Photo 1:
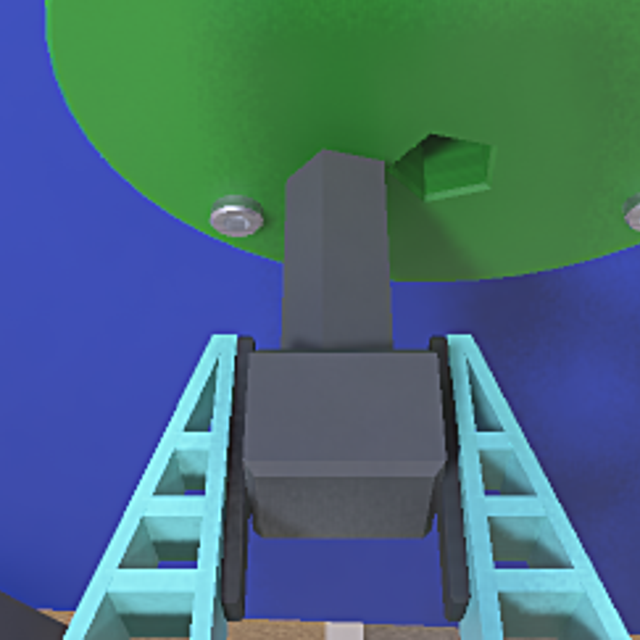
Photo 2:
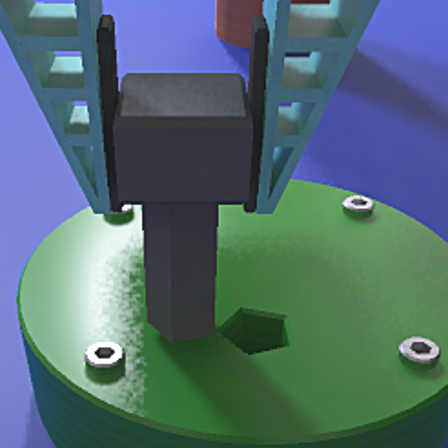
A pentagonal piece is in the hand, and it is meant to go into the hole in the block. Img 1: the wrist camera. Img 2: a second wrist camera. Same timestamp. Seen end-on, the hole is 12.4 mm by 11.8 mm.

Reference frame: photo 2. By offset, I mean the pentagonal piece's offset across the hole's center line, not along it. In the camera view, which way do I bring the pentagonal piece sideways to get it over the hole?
To the right
